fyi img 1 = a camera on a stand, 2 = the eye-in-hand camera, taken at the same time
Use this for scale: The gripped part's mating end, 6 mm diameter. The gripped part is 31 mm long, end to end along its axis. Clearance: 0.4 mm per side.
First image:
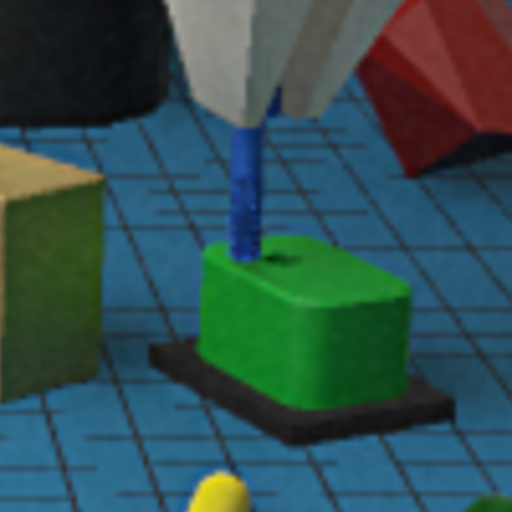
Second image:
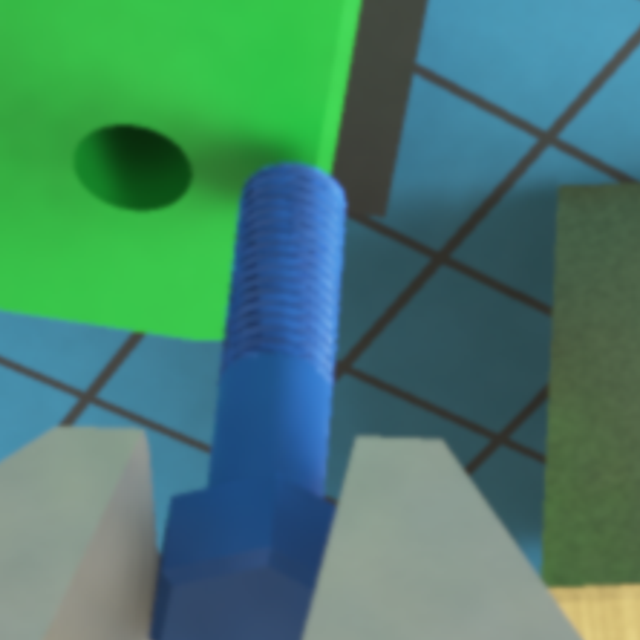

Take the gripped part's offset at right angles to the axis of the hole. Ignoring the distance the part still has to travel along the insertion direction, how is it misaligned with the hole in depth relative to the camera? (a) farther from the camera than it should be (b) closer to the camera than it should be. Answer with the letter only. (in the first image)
b

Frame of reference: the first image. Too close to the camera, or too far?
Too close.

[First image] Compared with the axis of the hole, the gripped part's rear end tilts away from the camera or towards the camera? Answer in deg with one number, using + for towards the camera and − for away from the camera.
3

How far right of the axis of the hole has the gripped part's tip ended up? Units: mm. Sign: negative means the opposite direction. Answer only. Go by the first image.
-6.8
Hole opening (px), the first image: [282, 259]
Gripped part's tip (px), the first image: [244, 256]
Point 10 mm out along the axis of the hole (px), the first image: [285, 205]
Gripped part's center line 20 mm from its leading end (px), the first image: [248, 147]
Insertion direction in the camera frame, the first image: [-0.06, 0.93, 0.36]
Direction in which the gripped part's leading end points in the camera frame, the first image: [-0.05, 0.91, 0.40]
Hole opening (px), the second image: [132, 168]
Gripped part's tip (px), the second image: [293, 199]
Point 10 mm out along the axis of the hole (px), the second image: [105, 290]
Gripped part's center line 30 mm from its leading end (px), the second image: [254, 605]
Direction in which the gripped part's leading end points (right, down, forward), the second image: [-0.08, -0.70, 0.71]
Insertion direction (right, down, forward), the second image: [-0.04, -0.72, 0.69]
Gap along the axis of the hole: 2.1 mm
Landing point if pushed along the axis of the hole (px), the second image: [296, 175]
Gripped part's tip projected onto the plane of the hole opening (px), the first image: [243, 267]

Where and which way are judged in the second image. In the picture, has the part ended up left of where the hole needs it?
No

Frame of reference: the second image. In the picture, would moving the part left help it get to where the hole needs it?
Yes
